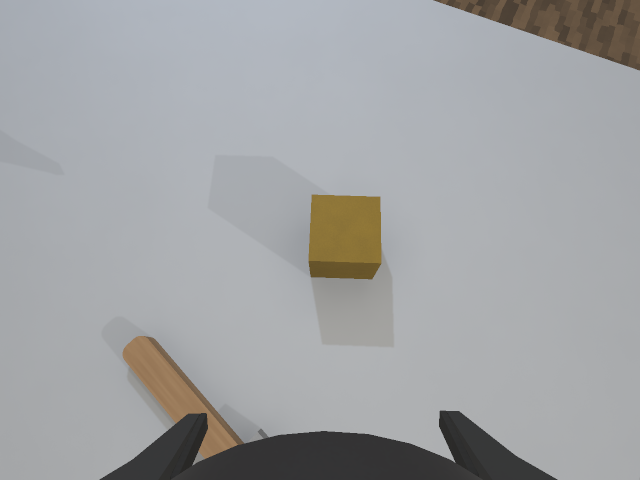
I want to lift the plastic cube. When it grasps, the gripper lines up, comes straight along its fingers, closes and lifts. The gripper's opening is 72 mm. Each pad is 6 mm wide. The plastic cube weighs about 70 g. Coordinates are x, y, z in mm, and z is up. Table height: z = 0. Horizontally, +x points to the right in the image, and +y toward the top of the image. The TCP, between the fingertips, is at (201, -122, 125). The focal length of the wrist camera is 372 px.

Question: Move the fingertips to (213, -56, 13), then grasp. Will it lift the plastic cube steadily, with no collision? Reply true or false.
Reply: false

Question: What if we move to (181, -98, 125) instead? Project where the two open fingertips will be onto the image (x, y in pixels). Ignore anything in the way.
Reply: (152, 343) and (368, 340)

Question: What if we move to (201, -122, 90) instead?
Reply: (233, 407) and (412, 406)

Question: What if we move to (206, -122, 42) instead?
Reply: (262, 398) and (400, 396)

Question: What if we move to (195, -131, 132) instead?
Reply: (174, 461) and (428, 458)

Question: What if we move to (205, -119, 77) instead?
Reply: (249, 397) and (415, 395)

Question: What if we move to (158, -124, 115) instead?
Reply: (85, 422) and (300, 420)
